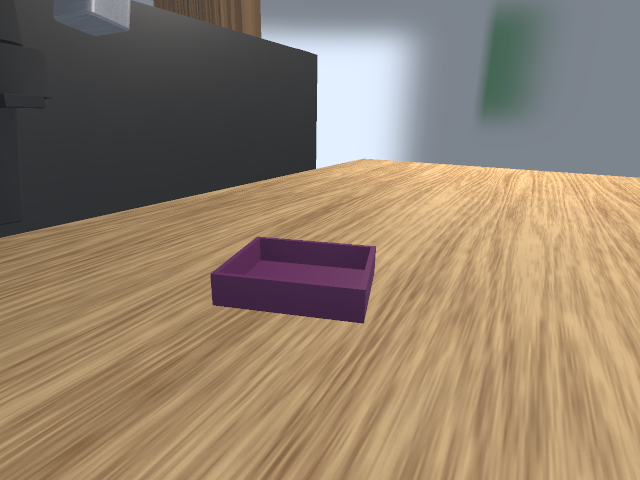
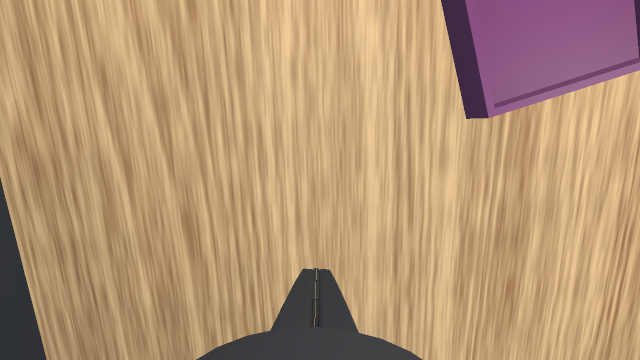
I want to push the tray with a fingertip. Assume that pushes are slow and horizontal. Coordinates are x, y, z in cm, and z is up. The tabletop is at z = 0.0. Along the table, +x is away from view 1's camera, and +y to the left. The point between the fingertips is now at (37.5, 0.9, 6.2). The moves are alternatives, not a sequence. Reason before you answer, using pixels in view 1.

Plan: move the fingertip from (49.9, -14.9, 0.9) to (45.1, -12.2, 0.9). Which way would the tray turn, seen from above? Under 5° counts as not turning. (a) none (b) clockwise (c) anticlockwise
Center of mass: (301, 278)
Path: (287, 244) to (250, 262)
Looking along the push, its line passes 5.2 cm right of the center of mass.
Pushing on the right turns it counterclockwise.
Answer: c

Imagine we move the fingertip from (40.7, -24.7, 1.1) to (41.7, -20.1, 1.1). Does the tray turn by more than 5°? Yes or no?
Center of mass: (301, 278)
Path: (412, 284) to (348, 277)
Looking along the push, its line passes 0.1 cm right of the center of mass.
That leaves almost no lever to turn it.
Answer: No
